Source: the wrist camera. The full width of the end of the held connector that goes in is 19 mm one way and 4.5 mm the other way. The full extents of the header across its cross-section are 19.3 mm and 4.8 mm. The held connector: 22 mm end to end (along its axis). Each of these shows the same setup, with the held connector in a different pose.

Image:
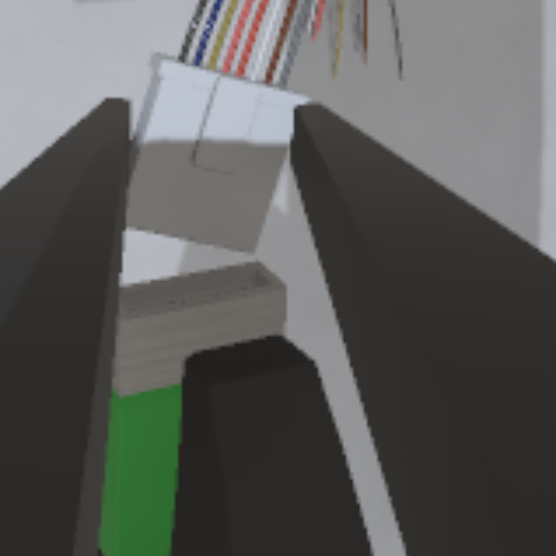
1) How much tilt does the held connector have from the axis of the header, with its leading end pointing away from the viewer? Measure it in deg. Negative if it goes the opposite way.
-8
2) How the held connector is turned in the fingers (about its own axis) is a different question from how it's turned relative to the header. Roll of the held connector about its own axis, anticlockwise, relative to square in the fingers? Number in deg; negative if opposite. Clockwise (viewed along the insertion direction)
15
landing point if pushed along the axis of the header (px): x=181, y=261

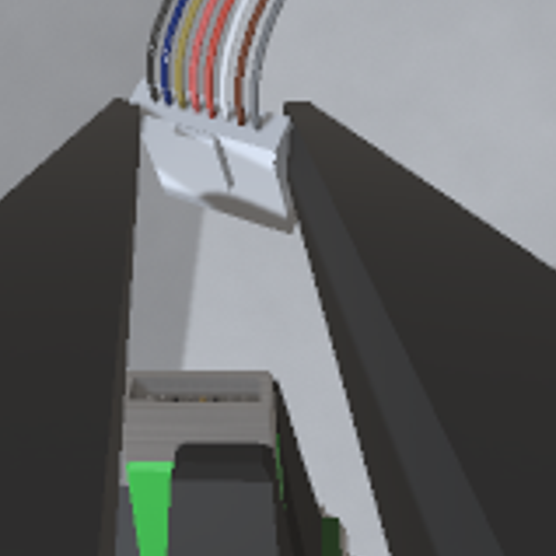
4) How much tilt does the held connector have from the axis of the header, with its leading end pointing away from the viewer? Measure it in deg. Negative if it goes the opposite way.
28
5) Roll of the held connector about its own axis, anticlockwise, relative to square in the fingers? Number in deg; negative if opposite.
-25
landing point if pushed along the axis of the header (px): x=251, y=369

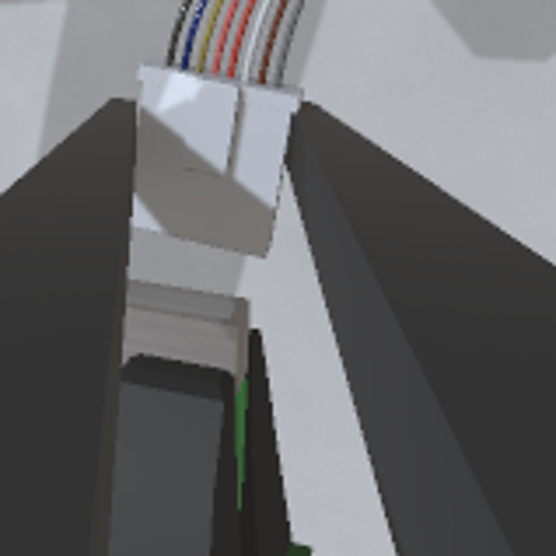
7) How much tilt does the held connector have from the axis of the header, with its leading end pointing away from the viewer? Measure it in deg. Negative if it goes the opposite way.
0
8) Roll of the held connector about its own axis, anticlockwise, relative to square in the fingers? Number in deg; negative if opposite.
-14
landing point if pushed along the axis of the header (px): x=194, y=295

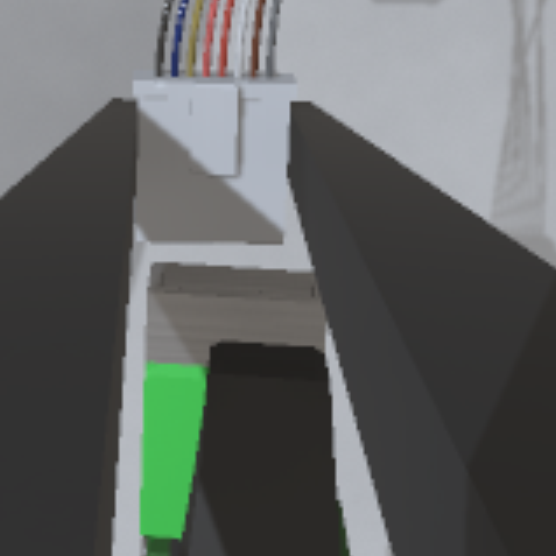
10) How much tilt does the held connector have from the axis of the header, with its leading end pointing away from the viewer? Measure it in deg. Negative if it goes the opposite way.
-1
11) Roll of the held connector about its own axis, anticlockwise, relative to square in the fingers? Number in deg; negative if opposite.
0
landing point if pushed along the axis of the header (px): x=208, y=259
